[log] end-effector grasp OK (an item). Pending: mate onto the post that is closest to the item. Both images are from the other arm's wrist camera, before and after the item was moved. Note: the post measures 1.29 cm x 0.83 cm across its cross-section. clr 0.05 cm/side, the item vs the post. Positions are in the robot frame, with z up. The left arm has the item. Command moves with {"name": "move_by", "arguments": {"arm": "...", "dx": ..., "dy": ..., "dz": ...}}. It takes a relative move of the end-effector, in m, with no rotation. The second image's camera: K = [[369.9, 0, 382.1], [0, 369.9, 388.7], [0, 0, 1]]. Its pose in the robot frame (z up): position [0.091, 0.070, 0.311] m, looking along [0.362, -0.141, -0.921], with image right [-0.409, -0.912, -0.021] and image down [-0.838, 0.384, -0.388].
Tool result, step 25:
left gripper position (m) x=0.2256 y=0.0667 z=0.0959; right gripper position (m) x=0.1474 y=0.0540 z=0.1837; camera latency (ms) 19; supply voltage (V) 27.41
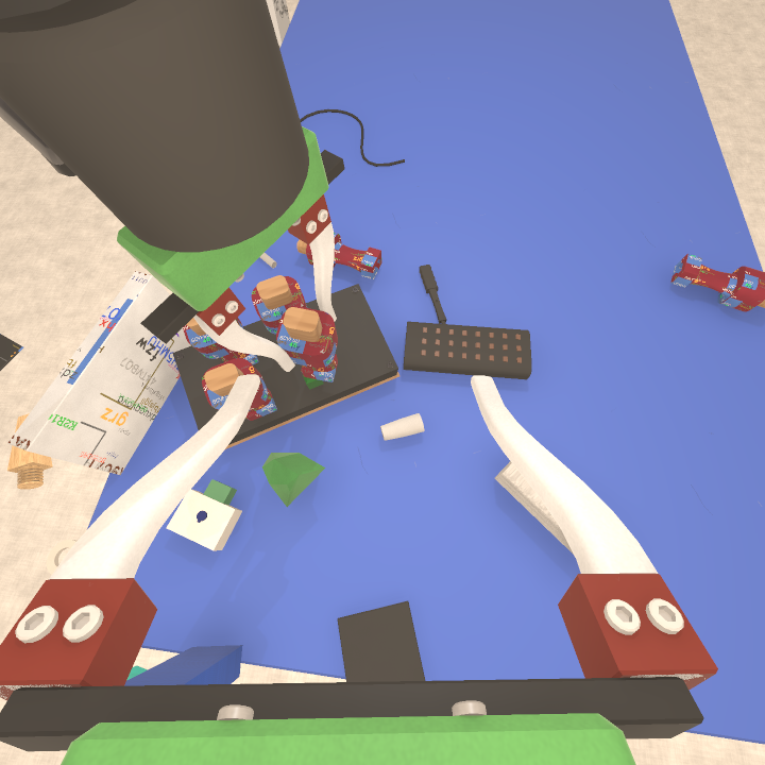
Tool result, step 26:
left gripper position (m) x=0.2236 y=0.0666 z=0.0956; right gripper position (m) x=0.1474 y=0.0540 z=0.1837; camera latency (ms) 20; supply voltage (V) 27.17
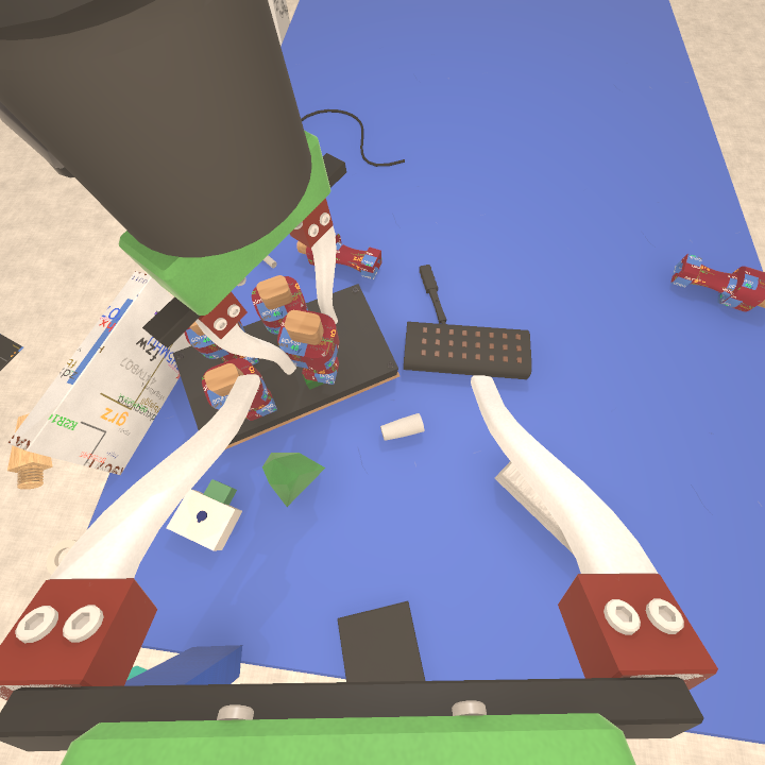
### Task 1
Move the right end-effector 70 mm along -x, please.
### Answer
{"name": "move_by", "arguments": {"arm": "right", "dx": -0.0700, "dy": 0.0000, "dz": 0.0000}}

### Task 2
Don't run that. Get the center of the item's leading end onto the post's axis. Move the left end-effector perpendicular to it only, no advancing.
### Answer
{"name": "move_by", "arguments": {"arm": "left", "dx": -0.0002, "dy": 0.0092, "dz": 0.0000}}

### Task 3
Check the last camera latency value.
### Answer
20 ms
